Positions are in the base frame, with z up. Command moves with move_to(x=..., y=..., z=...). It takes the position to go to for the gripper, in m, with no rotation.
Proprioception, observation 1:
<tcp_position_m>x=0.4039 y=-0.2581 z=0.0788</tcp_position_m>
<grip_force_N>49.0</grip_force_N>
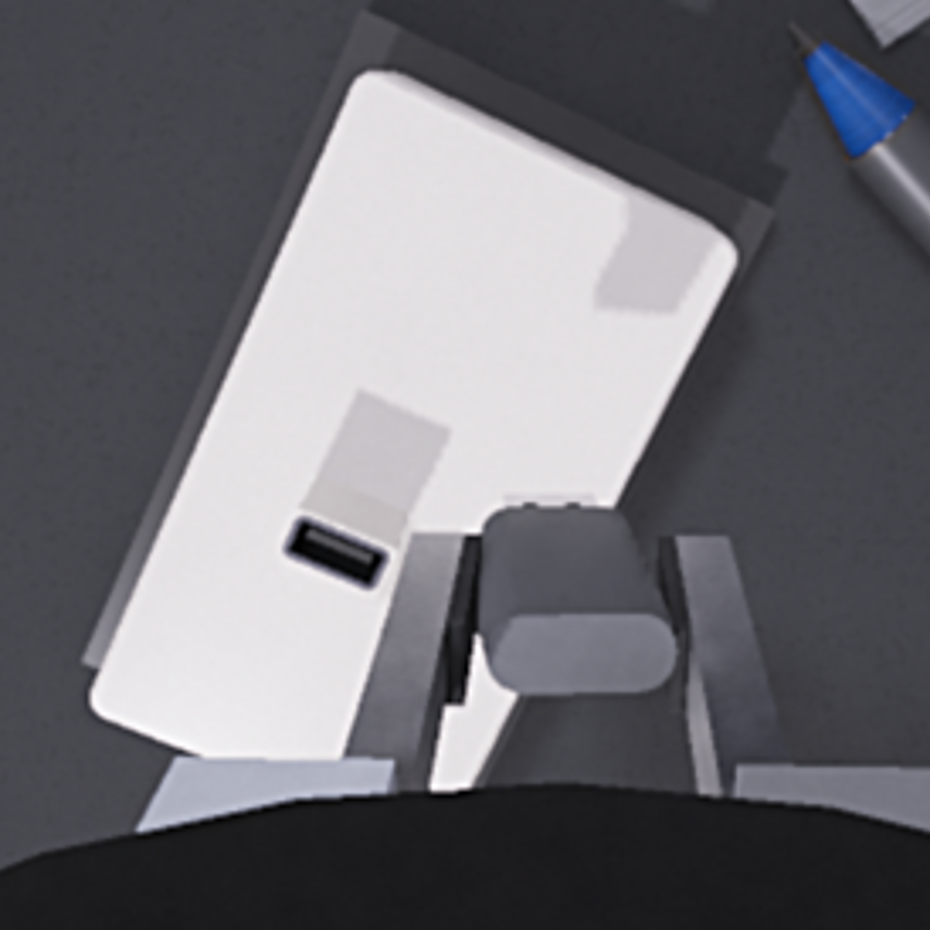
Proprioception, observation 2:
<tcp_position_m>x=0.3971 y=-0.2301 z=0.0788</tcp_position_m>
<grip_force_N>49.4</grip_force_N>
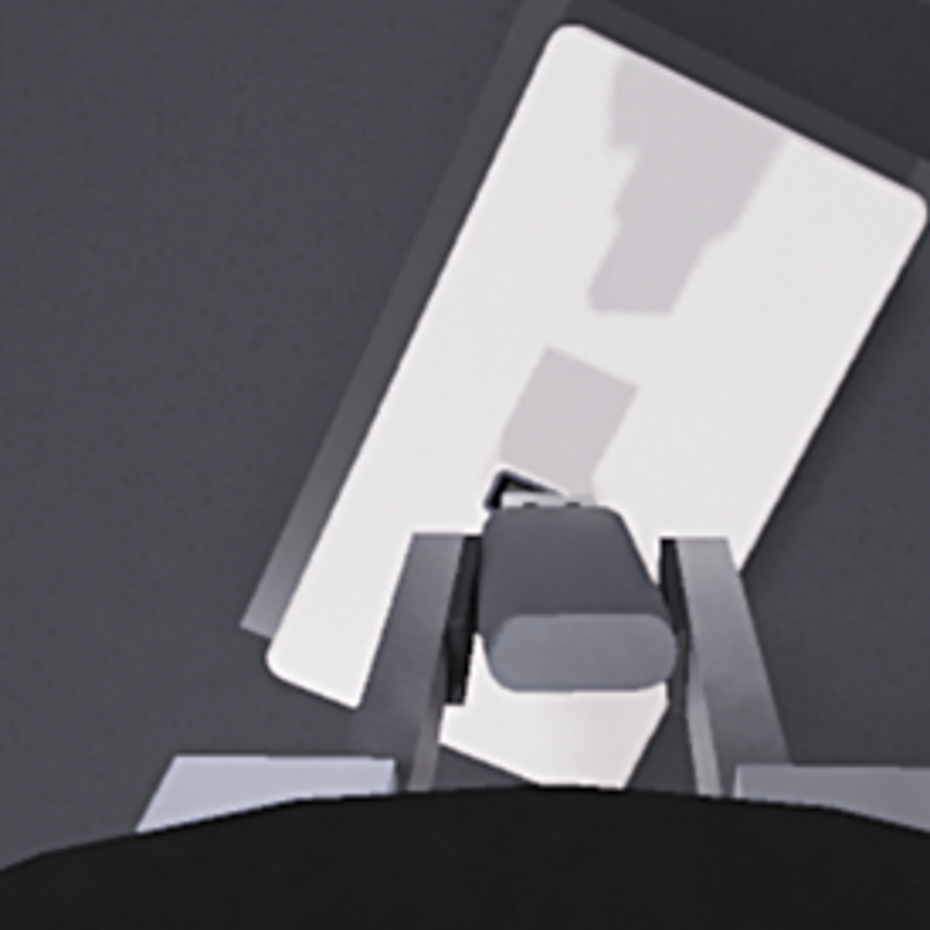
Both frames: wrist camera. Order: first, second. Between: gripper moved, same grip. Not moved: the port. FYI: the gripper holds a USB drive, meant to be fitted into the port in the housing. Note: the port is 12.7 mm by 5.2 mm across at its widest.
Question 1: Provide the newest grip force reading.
49.4 N

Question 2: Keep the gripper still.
move_to(x=0.3971, y=-0.2301, z=0.0788)

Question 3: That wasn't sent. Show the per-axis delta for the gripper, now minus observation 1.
x=-0.0068 y=0.0280 z=0.0000
